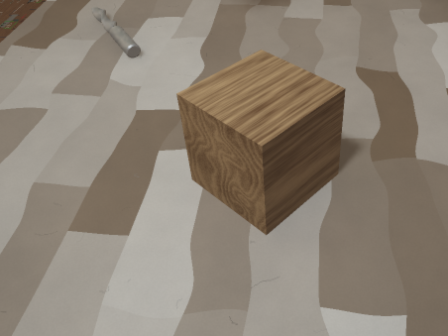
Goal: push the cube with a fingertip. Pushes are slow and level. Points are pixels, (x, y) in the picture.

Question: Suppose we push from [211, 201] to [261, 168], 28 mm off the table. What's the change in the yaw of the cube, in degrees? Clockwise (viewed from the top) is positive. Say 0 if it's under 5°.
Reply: -23
